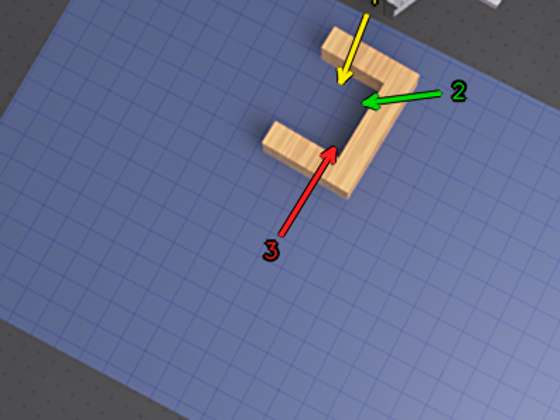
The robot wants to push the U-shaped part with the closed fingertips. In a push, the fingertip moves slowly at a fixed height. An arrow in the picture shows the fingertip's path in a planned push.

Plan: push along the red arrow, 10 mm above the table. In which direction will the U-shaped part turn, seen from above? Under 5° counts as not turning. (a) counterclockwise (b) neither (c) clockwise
b
